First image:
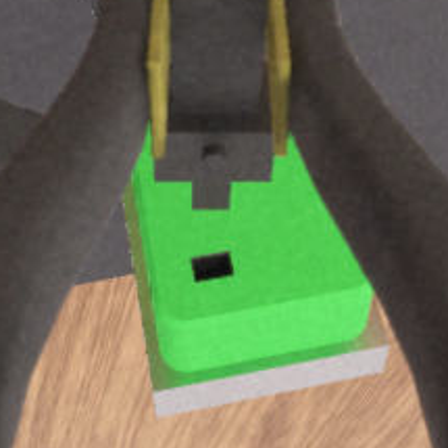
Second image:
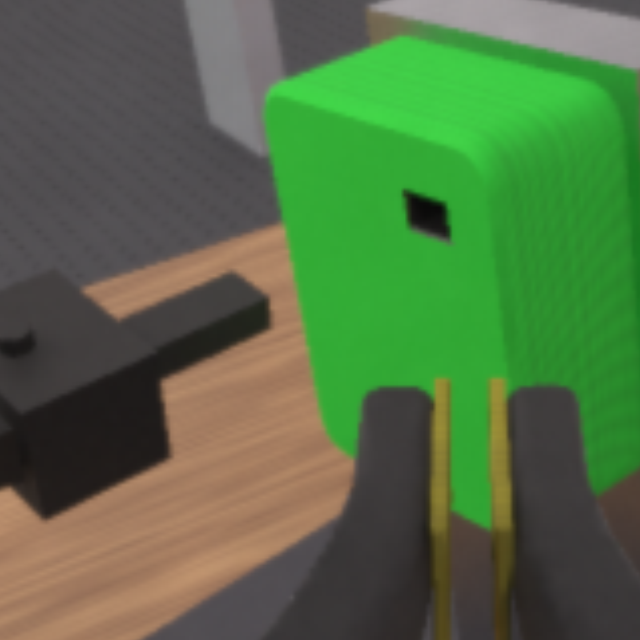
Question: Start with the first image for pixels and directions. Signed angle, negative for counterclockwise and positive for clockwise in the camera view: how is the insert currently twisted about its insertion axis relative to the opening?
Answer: 10°

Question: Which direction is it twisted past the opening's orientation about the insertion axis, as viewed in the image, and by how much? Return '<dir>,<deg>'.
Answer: clockwise,10

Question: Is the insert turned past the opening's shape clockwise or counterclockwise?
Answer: clockwise

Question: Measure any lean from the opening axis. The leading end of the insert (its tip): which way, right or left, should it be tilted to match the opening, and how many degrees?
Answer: Right, 2°
